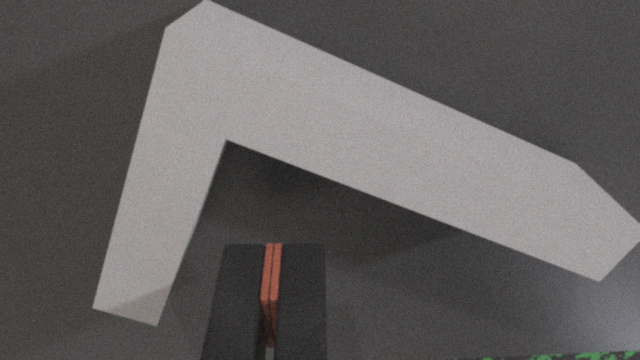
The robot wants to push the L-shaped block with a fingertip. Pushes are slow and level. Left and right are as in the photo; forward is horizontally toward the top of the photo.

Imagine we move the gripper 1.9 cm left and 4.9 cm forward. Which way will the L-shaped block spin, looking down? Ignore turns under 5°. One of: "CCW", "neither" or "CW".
CW
